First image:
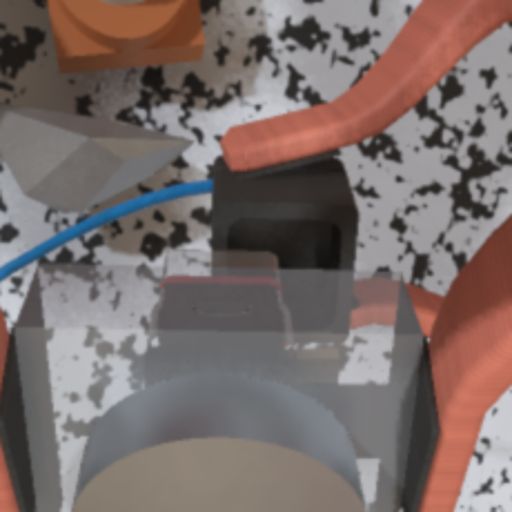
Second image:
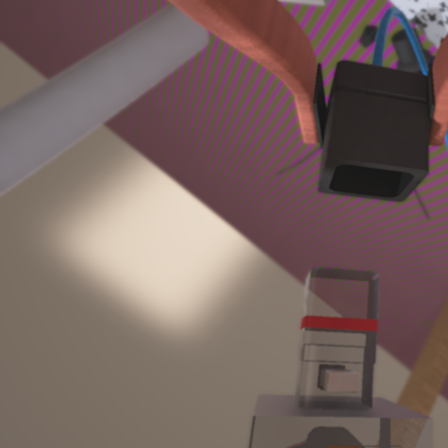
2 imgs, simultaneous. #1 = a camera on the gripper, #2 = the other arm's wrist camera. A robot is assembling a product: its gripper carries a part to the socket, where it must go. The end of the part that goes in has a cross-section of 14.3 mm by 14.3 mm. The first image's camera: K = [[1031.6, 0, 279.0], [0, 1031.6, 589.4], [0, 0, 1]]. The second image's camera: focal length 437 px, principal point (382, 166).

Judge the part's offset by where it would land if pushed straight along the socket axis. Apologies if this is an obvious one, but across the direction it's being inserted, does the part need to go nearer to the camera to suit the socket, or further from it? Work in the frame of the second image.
nearer

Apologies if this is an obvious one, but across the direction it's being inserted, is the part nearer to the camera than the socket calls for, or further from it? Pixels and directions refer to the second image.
further

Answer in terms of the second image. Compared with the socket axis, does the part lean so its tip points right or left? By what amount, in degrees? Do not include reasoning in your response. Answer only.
0 degrees

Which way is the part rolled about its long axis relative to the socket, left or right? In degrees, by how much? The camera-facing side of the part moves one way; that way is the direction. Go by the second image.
0 degrees
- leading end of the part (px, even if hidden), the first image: (221, 303)
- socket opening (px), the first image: (283, 275)
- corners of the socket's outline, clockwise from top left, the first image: (227, 217), (343, 220), (334, 329), (226, 327)
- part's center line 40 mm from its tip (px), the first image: (220, 466)
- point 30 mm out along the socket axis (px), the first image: (294, 368)
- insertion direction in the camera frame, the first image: [-0.04, -0.62, 0.79]
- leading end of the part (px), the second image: (341, 274)
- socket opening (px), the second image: (369, 182)
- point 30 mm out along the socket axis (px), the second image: (361, 330)
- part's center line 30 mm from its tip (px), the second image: (329, 435)
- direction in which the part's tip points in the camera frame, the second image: [0.04, -0.92, 0.40]
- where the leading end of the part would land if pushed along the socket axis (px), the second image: (347, 194)
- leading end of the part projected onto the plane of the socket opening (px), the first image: (221, 251)

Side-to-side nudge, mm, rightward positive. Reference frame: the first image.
8.7 mm

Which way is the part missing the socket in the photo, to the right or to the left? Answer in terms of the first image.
It's missing it to the left.
